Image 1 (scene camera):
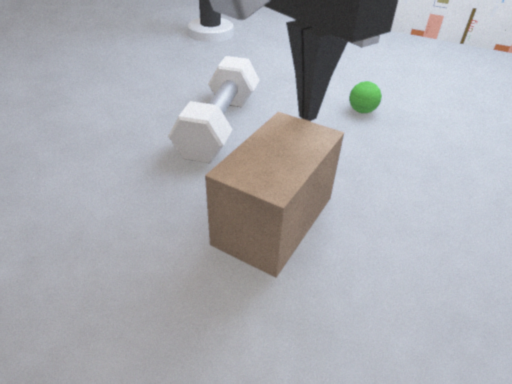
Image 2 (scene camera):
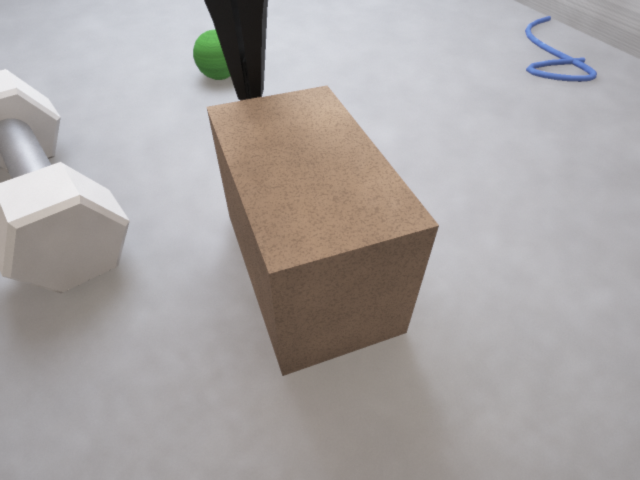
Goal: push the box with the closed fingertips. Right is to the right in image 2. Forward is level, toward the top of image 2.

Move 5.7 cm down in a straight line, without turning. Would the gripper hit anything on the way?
Yes
